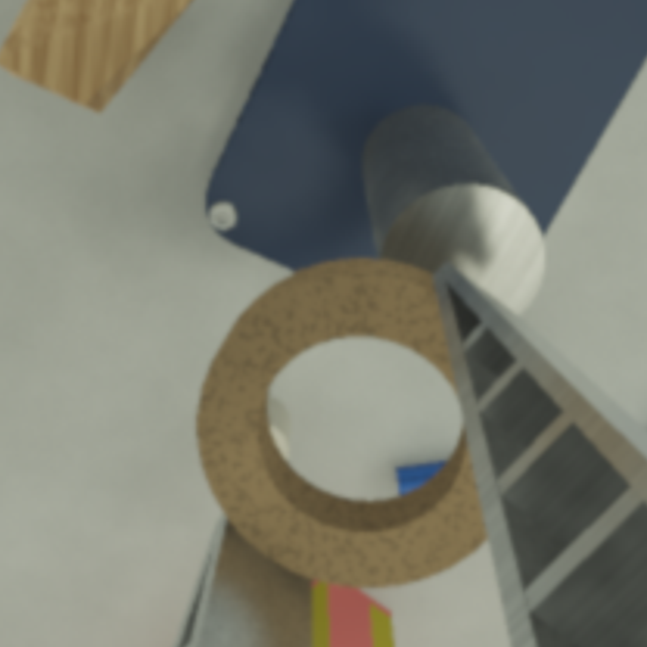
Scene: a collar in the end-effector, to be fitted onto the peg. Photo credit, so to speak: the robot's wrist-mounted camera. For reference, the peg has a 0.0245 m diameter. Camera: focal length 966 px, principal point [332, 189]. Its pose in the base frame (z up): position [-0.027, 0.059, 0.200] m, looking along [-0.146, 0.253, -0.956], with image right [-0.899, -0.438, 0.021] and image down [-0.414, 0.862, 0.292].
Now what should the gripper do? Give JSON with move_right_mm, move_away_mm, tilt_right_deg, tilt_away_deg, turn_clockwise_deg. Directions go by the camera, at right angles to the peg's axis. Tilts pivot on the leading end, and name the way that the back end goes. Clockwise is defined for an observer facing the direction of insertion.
{"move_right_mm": 18.7, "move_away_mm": -14.1, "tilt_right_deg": 5, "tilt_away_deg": 7, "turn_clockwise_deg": 0}
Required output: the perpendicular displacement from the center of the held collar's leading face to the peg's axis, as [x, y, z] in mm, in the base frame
[-5.5, -22.8, 0.0]
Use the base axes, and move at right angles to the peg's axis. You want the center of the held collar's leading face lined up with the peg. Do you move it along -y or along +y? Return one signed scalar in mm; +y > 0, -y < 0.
-22.8
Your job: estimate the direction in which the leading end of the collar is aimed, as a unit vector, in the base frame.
[-0.14, 0.05, -0.99]
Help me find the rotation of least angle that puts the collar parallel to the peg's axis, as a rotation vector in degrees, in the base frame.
[-3, -8, 0]
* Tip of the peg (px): [462, 263]
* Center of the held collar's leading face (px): [364, 409]
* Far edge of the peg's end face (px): [478, 336]
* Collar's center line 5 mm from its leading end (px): [362, 424]
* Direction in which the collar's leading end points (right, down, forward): [0.08, -0.19, 0.98]
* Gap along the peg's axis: 10.7 mm
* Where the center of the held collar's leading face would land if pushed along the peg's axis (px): [360, 374]
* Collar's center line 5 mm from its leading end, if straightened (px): [366, 428]
